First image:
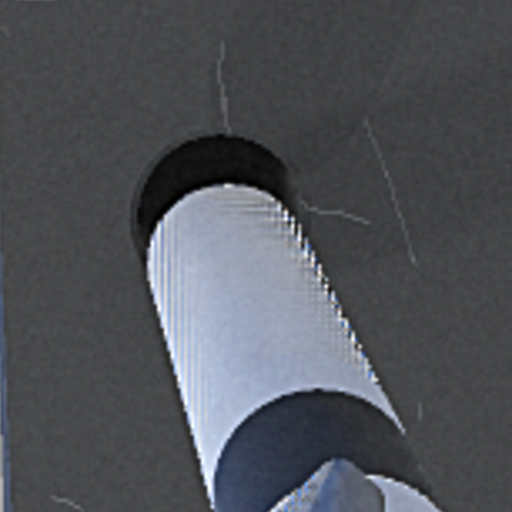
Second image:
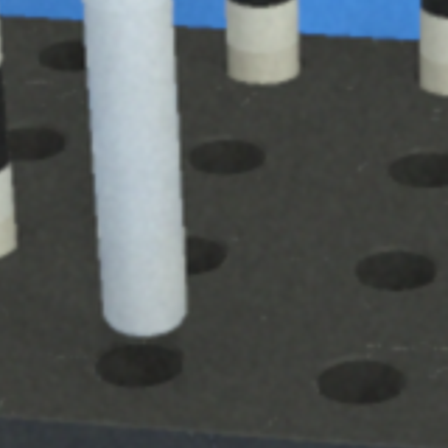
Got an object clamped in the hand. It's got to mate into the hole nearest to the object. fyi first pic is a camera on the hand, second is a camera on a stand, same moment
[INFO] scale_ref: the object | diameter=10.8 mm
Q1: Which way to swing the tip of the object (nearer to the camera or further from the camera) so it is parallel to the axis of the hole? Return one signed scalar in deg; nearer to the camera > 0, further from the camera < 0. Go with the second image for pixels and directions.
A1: 0
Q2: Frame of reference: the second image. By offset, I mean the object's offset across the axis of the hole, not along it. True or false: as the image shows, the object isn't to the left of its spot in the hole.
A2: True
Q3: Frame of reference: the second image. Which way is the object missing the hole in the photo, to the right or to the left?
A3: It's missing it to the right.
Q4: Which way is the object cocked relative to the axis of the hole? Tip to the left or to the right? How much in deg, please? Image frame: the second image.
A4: 0 degrees
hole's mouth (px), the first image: (220, 218)
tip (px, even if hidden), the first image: (226, 260)
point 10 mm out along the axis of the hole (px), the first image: (233, 250)
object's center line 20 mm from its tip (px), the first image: (255, 334)
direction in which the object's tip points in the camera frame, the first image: [-0.13, -0.32, 0.94]
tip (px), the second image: (145, 316)
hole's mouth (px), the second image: (138, 362)
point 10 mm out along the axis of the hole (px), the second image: (134, 296)
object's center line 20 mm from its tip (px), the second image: (137, 179)
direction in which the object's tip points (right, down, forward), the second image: [0.01, 0.81, 0.58]
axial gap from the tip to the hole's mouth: 7 mm
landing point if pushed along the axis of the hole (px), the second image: (148, 364)
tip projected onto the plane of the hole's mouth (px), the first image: (217, 237)
